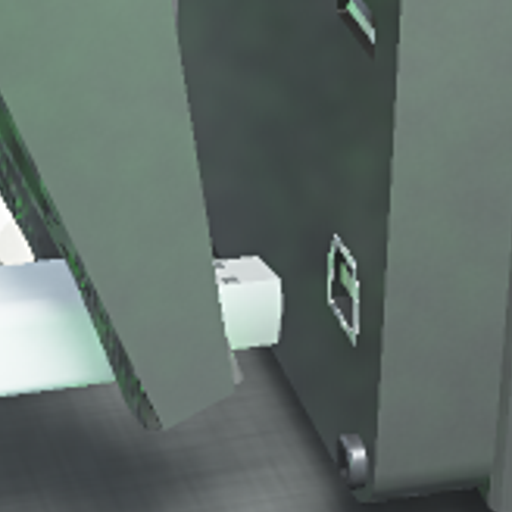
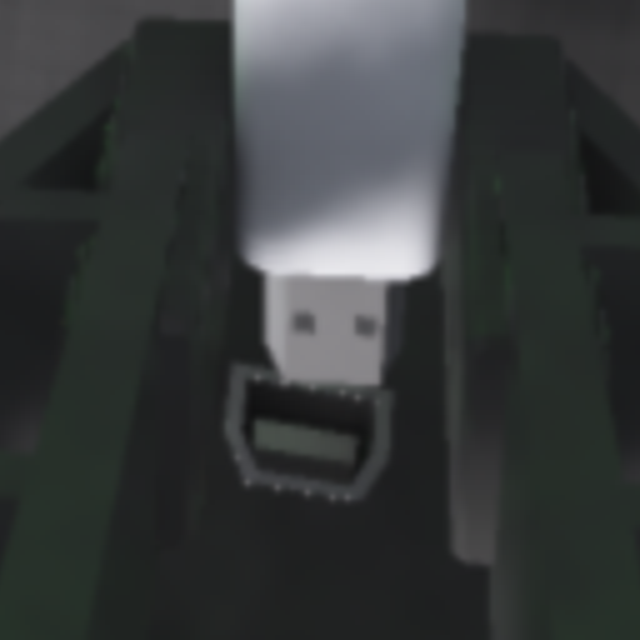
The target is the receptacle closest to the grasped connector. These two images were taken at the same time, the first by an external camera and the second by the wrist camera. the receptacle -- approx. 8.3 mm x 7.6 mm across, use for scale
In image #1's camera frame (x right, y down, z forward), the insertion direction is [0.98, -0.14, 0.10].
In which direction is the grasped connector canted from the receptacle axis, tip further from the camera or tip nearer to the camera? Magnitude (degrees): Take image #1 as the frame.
Further, 10.6°

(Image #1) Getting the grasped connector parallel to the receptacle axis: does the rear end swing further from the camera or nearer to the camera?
Further
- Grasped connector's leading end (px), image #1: (267, 296)
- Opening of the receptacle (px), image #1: (343, 286)
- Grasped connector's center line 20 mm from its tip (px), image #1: (98, 318)
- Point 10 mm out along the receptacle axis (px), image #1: (255, 298)
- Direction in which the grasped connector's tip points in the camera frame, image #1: [0.95, -0.14, 0.28]
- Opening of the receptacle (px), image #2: (307, 433)
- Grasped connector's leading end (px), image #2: (334, 337)
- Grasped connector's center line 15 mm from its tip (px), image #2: (342, 169)
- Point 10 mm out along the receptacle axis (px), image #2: (338, 322)
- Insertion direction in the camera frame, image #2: [-0.17, 0.72, 0.68]
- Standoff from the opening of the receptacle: 8.7 mm
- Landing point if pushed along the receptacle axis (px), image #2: (308, 432)
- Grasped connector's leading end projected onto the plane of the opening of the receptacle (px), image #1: (343, 286)

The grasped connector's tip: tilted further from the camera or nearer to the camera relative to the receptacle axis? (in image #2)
Further

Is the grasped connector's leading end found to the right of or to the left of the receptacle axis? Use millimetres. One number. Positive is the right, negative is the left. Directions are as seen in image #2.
0.0
